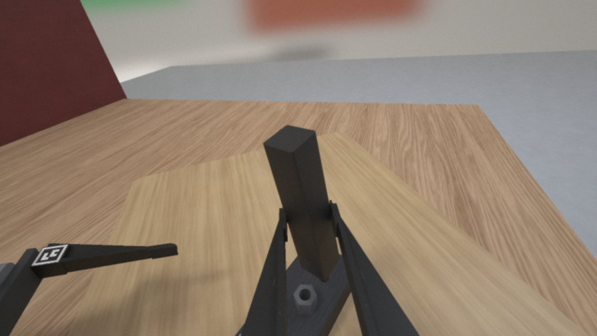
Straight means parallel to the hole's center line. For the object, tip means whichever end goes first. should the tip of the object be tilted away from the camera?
no

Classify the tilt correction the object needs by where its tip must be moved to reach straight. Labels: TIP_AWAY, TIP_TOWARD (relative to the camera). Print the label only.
TIP_TOWARD

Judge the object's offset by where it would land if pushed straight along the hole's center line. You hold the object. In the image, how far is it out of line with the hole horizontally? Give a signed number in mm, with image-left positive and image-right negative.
-16 mm

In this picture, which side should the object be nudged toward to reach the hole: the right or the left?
It should be nudged toward the left.

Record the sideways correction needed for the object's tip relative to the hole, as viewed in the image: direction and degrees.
Left, 6°

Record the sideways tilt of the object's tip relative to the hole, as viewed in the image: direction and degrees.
Right, 6°

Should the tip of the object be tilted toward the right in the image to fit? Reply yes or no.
no

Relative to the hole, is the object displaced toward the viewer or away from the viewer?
Away from the viewer

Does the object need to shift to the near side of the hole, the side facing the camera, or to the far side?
near

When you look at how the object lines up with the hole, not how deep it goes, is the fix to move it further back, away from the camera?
No
